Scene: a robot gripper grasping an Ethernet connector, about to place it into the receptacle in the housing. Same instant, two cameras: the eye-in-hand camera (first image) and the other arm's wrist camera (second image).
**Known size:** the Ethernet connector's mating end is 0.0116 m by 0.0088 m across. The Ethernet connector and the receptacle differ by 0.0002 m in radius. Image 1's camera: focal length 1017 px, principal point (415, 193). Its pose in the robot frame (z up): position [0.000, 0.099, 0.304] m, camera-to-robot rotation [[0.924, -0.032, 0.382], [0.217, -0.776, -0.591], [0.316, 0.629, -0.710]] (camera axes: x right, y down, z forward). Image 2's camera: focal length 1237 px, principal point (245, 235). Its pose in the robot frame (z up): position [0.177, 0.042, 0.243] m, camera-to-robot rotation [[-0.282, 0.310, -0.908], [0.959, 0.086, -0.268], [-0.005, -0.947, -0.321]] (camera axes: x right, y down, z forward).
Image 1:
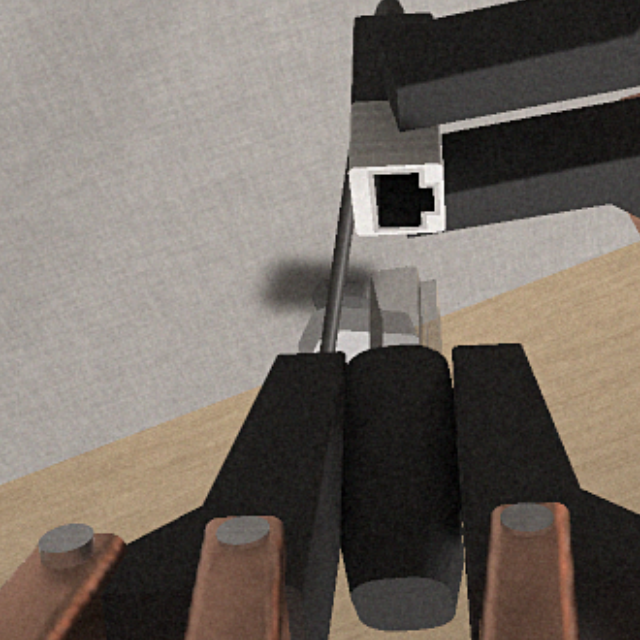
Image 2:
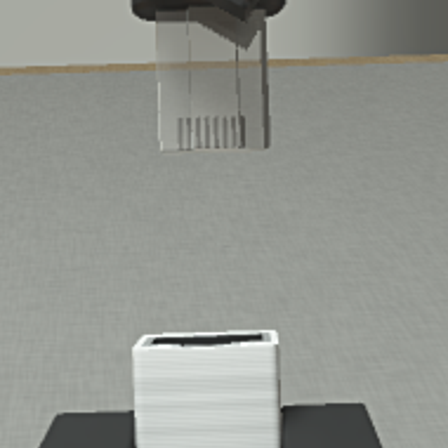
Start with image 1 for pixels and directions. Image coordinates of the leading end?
(399, 293)
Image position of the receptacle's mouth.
(398, 201)
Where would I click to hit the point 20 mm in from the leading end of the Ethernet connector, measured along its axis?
(401, 412)
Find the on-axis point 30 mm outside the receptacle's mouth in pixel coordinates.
(400, 354)
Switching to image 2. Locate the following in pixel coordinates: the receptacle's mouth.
(207, 339)
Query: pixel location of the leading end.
(214, 151)
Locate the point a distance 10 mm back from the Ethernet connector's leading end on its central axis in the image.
(210, 59)
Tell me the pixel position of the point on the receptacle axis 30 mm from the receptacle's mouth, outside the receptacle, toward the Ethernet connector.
(197, 63)
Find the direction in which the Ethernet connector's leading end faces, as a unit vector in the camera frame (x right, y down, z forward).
[0.04, 1.00, 0.02]
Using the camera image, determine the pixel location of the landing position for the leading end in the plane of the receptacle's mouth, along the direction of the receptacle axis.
(221, 339)
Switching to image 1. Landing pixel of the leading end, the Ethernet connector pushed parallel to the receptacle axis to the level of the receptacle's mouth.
(397, 194)
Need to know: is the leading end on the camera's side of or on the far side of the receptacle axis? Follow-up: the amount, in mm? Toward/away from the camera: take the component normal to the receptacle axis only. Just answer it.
1.5 mm to the camera's side
